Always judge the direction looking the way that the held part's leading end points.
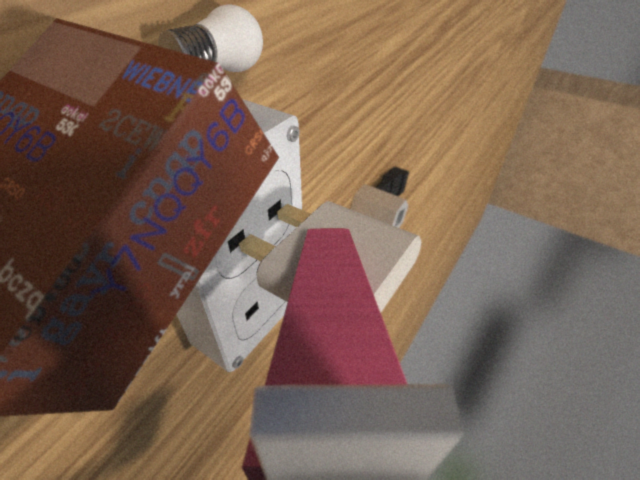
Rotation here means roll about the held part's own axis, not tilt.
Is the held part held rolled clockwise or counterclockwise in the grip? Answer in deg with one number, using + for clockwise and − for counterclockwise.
0
